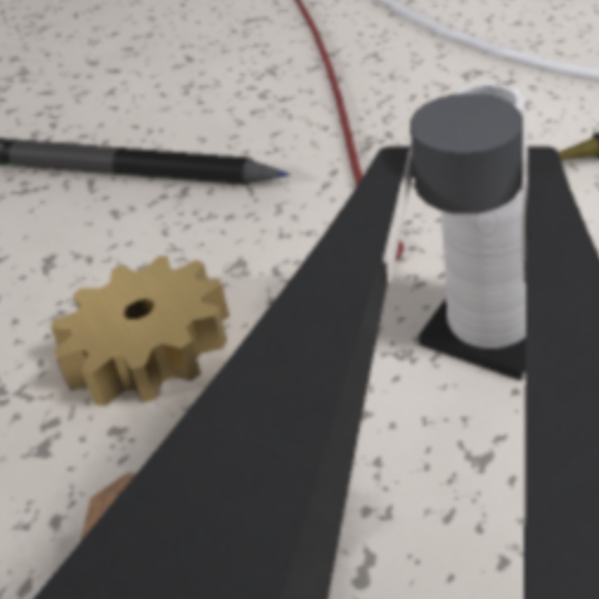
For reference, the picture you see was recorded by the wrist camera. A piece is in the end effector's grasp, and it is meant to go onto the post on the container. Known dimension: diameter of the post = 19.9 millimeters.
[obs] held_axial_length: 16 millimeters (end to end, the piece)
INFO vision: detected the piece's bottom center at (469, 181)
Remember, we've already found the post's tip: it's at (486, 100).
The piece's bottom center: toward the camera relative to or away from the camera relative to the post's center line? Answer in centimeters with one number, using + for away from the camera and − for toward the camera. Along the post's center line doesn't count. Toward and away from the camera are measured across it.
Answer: -3.80
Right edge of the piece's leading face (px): (523, 179)
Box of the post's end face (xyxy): [448, 82, 524, 120]
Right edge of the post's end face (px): (524, 99)
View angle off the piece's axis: 54 degrees
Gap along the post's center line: 0.18 cm
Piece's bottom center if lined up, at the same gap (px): (486, 94)
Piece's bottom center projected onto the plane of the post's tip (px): (469, 188)
